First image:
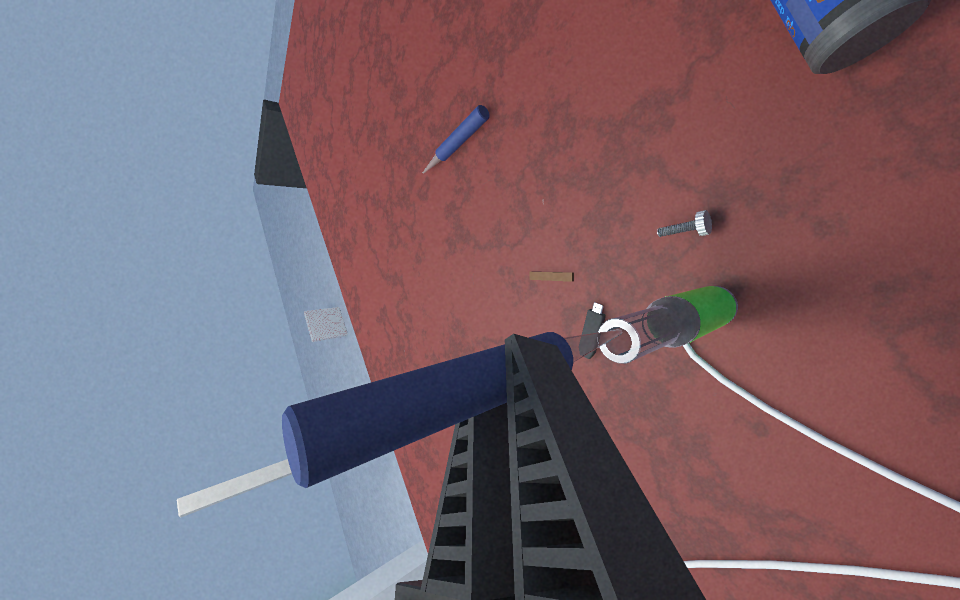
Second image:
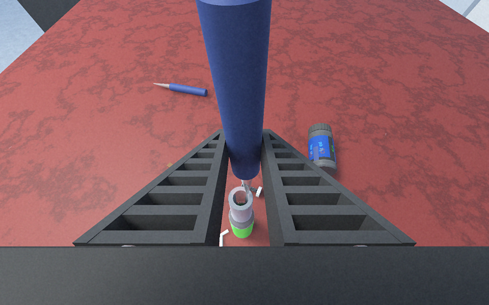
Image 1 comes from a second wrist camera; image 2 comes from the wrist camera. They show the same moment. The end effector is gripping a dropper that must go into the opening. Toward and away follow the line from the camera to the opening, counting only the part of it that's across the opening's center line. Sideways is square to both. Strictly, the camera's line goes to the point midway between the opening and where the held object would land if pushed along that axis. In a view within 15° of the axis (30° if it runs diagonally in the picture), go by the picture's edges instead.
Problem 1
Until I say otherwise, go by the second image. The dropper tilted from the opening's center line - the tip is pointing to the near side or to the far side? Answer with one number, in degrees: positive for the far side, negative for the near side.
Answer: 0
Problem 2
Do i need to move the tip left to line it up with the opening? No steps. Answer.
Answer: Yes
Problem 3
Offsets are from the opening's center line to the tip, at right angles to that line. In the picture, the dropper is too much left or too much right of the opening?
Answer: Too much right
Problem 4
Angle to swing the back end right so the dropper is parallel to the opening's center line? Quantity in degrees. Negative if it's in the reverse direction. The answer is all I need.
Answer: 2
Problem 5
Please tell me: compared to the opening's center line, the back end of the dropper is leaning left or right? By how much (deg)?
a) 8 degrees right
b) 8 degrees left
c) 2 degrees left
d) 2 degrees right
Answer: c
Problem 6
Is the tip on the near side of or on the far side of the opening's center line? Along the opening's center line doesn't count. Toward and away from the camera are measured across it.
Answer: Far side
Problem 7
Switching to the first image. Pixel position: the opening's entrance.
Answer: (617, 341)
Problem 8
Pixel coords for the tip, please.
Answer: (620, 331)
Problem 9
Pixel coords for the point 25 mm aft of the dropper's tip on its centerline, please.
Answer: (581, 345)
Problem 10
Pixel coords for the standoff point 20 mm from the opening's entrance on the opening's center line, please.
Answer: (589, 351)
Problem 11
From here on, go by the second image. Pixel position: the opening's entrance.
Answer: (240, 197)
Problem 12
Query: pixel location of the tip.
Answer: (247, 192)
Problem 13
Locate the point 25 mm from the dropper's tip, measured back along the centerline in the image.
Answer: (246, 178)
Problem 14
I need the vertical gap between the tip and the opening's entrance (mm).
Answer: 3.8 mm
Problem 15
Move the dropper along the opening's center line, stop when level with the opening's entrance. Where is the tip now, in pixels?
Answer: (247, 194)
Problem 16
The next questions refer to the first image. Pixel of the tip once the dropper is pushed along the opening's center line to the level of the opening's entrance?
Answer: (624, 330)
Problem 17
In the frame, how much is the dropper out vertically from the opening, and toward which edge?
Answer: 3.0 mm, toward the top edge
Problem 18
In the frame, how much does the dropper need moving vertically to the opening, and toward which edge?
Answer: 3.0 mm, toward the bottom edge
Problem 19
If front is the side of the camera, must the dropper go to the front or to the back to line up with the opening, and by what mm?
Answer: To the back, 4.7 mm.
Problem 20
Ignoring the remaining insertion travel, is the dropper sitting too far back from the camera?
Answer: No.
